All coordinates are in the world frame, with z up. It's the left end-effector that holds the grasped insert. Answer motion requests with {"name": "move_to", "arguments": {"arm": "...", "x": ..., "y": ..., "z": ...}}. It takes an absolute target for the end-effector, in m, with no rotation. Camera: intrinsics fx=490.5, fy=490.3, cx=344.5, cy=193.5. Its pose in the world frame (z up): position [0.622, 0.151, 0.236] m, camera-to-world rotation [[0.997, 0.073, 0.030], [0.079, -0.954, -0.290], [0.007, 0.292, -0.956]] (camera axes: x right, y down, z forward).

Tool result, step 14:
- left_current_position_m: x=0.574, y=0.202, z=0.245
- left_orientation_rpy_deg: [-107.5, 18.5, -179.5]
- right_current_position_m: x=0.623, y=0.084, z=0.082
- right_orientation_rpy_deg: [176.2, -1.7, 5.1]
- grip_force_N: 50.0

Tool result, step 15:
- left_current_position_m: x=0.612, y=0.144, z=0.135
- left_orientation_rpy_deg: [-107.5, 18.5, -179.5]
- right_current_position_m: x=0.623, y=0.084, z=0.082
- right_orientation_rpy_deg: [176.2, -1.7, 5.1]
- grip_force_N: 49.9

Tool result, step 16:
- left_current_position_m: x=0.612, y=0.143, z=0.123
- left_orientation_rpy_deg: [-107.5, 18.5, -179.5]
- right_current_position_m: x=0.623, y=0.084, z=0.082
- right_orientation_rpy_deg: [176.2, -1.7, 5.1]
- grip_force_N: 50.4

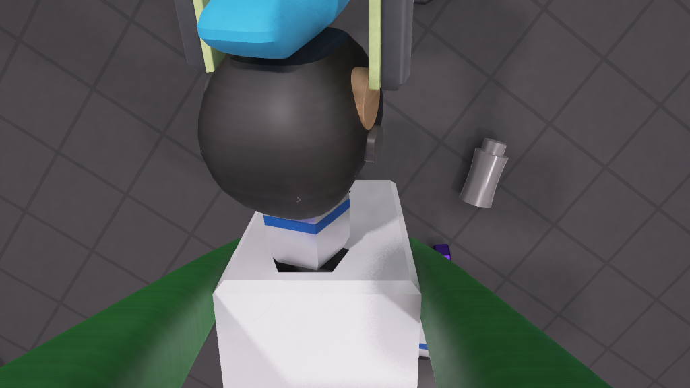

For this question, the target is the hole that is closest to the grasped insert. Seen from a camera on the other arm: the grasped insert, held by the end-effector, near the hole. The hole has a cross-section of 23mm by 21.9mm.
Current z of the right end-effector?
0.082 m
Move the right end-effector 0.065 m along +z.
{"name": "move_to", "arguments": {"arm": "right", "x": 0.623, "y": 0.084, "z": 0.147}}
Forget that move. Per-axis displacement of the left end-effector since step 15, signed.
x=0.000, y=-0.001, z=-0.012
